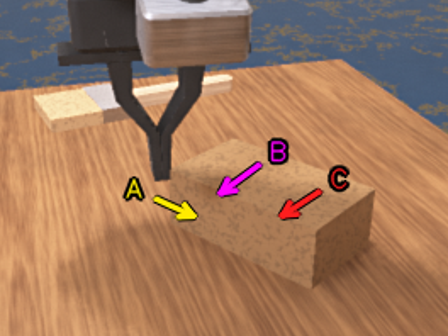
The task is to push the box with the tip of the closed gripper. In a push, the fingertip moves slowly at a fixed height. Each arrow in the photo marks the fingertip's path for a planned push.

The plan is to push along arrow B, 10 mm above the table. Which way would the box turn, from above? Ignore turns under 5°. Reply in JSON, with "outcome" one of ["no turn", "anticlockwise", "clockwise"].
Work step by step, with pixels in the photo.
The push goes from (259, 165) to (220, 193).
In the photo, it goes mostly left.
The center of mass is at (268, 206). Projected to the push's height, it's at (268, 220).
The push's line passes above the center of mass.
Pushing left, above the center of mass, turns it counterclockwise.
Answer: {"outcome": "anticlockwise"}
